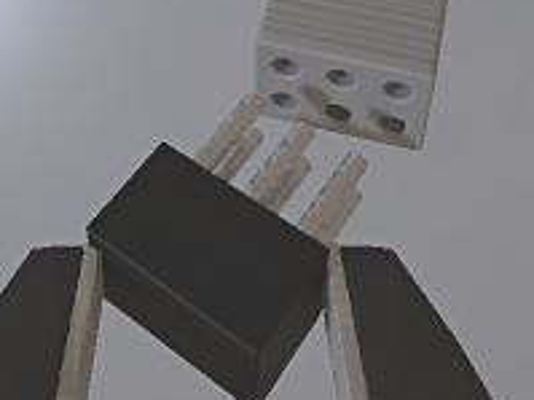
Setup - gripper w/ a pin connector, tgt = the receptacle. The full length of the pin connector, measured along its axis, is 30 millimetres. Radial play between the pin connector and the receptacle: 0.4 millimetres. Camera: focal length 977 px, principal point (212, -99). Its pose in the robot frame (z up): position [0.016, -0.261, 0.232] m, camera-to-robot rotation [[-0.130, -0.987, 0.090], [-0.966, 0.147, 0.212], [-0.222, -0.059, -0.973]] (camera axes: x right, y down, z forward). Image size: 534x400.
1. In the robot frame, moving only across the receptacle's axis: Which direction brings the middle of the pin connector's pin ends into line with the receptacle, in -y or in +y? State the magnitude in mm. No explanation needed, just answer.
2.5 mm -y
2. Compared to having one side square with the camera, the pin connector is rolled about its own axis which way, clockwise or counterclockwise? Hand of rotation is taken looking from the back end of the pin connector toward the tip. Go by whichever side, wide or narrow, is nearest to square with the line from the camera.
Counterclockwise
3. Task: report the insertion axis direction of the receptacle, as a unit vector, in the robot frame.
[0.66, -0.22, -0.72]
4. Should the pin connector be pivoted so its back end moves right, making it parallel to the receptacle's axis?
Yes
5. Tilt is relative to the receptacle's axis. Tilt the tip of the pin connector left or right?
Left
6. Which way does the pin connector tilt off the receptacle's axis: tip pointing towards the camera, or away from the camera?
Towards
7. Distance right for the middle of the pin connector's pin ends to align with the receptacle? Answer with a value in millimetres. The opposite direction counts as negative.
3.0
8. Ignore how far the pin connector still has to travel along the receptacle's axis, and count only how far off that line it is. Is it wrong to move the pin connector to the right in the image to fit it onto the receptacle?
No
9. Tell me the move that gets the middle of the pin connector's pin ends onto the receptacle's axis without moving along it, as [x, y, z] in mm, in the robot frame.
[-1.6, -2.5, -0.7]
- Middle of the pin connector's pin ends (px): (304, 146)
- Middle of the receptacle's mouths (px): (339, 98)
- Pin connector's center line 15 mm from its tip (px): (241, 228)
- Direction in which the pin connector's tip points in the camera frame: [0.59, -0.56, 0.58]
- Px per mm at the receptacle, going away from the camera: 4.2
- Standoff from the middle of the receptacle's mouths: 10.0 mm
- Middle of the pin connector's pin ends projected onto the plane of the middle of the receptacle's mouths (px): (319, 89)
